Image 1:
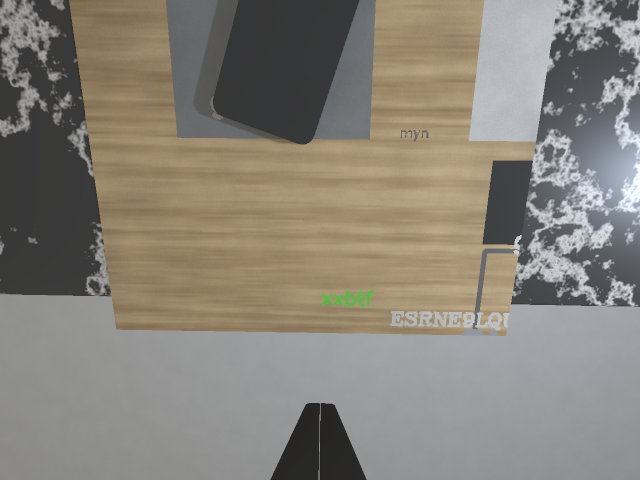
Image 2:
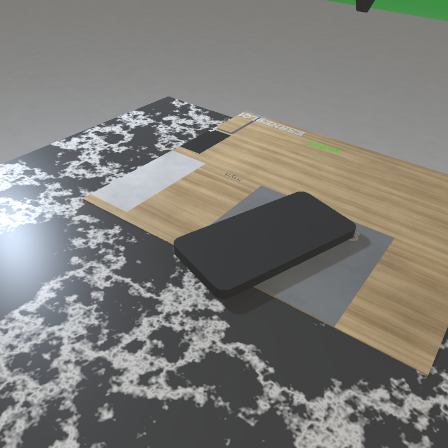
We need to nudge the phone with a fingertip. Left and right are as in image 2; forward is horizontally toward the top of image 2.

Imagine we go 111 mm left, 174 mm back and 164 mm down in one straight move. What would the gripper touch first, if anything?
The phone
